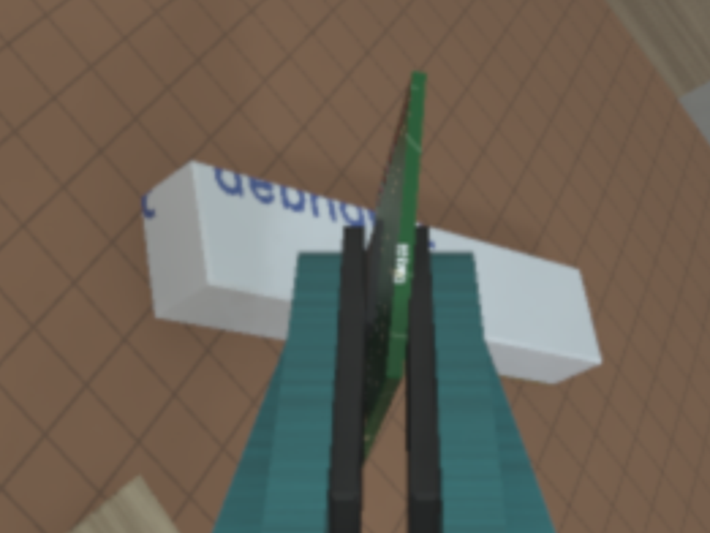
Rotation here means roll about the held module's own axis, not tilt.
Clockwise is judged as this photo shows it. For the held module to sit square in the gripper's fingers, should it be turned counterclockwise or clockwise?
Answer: Counterclockwise
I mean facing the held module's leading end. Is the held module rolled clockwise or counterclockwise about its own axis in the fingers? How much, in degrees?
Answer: Counterclockwise, 9°
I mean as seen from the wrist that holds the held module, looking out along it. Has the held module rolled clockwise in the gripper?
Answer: Yes
